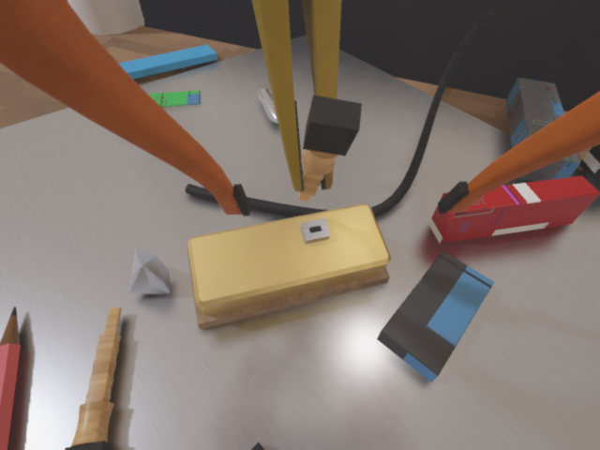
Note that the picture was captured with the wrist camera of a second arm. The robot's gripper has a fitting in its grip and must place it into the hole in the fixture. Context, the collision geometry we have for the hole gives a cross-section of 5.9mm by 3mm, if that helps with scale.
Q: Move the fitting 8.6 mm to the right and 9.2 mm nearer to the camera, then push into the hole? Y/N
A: No. Tilt the fitting's rear end 3.9 degrees to the left and 12.7 degrees further from the camera, pivoting on its tip. Turn it 20.8 degrees anticlockwise, as seen from its rear end. Then make that move, and guide it straight in.

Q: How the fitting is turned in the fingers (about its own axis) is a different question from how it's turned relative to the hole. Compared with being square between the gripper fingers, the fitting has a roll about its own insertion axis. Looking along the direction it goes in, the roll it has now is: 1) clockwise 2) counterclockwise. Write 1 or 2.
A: 1

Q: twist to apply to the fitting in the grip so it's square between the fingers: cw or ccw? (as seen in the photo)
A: ccw
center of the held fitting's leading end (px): (303, 198)
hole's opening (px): (315, 229)
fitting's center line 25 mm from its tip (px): (311, 178)
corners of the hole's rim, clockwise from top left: (308, 227), (320, 225), (322, 230), (310, 233)
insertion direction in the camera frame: [-0.10, 0.45, 0.89]
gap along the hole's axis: 9.5 mm
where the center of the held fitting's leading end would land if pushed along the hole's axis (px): (301, 208)
